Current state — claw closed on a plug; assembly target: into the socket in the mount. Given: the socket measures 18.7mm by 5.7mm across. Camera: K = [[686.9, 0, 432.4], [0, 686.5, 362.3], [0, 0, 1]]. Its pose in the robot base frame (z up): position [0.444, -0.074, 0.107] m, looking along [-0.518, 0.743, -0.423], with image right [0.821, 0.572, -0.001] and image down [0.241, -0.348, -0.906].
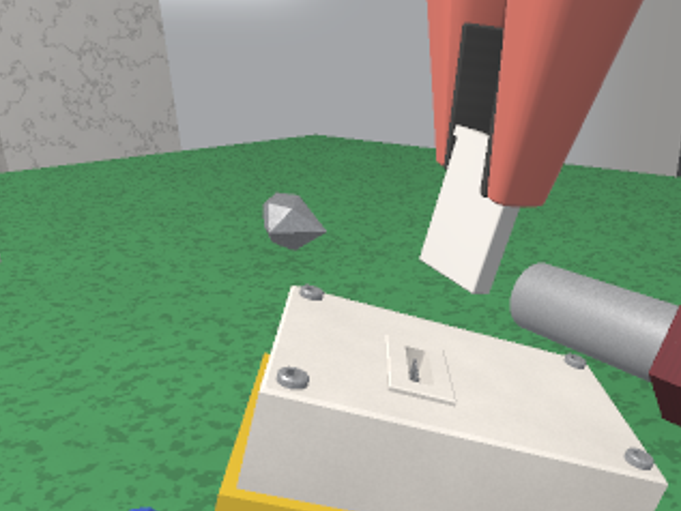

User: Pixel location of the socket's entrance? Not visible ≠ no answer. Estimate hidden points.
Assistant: [419, 365]
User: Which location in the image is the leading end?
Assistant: [452, 276]
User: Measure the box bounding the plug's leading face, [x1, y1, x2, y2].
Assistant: [418, 259, 489, 295]
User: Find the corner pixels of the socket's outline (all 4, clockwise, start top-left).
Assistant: [405, 345], [427, 351], [434, 386], [409, 380]
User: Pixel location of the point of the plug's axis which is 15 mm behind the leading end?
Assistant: [476, 207]
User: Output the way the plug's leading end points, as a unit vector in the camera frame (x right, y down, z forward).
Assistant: [-0.30, 0.88, 0.38]
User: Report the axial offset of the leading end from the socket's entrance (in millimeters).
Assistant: 23.5 mm
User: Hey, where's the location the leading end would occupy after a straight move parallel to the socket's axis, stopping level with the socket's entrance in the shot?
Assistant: [419, 375]
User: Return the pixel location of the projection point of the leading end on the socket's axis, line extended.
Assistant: [450, 269]
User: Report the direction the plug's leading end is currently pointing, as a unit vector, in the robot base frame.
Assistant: [-0.23, -0.19, -0.95]
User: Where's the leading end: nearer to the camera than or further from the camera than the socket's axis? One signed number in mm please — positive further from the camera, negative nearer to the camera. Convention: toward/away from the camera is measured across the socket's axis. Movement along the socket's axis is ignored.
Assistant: -5.2
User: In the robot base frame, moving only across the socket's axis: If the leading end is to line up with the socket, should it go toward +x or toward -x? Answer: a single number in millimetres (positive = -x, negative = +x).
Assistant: 3.2
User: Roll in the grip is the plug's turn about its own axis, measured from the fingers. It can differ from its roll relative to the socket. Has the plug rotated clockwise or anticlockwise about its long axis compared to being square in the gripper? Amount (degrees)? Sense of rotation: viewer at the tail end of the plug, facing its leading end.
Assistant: anticlockwise, 20°
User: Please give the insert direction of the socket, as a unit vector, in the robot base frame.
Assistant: [-0.23, -0.19, -0.95]
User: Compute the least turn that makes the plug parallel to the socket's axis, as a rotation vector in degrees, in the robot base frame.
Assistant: [0, 0, 0]
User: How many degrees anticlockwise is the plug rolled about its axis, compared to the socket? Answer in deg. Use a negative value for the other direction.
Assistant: 34
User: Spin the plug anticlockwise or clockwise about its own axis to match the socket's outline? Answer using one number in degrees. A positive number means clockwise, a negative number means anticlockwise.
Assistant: 34
